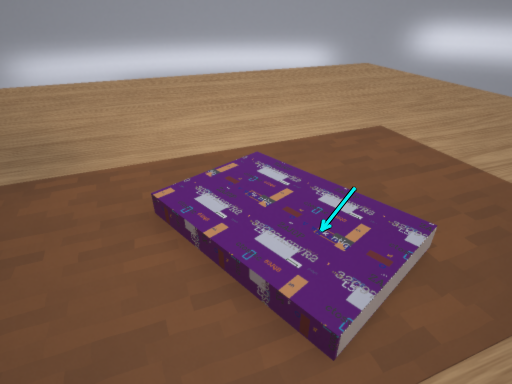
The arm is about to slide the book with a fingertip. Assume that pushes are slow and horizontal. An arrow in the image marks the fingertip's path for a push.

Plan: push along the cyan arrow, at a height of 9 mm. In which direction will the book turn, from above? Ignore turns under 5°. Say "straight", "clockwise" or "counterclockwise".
clockwise
